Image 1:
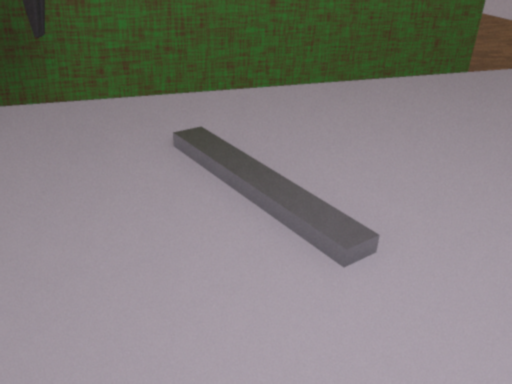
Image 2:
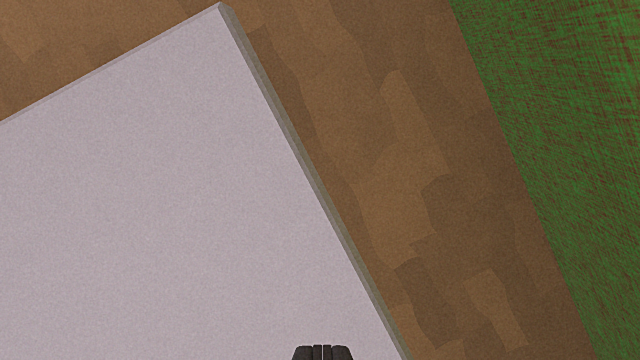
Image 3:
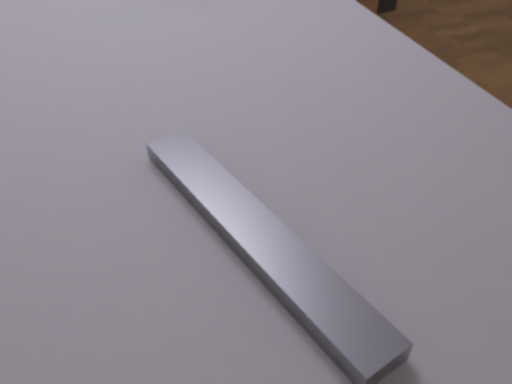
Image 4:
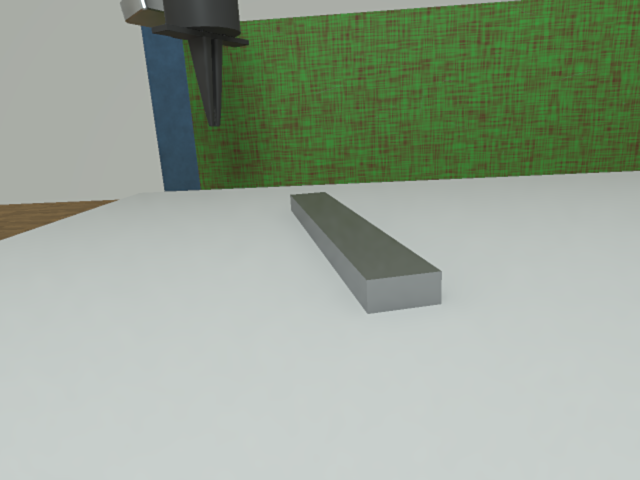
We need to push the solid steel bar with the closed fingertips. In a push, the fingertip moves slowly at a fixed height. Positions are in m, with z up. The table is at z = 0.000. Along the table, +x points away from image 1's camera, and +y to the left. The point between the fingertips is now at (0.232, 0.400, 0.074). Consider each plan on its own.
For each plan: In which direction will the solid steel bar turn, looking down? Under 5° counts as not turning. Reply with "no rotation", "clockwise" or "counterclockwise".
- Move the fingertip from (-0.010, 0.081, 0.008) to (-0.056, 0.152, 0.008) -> clockwise
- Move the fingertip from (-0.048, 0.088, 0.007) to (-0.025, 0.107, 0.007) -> no rotation
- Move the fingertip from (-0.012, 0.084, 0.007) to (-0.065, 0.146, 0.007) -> clockwise
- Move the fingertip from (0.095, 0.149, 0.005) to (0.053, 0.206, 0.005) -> counterclockwise
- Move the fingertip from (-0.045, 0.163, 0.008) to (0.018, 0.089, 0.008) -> counterclockwise
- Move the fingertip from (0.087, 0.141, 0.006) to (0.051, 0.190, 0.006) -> counterclockwise
